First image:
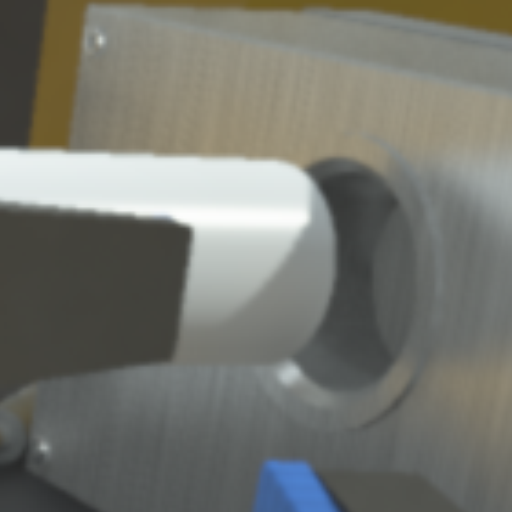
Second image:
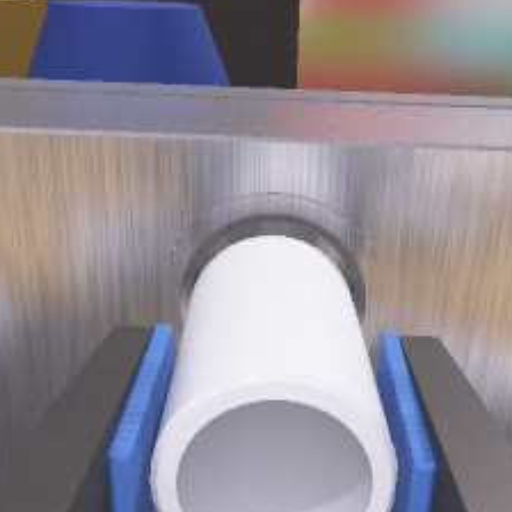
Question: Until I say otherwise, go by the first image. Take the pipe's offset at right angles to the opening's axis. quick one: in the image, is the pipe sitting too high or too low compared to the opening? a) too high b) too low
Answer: a
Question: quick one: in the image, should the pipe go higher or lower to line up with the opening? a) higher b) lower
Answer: b
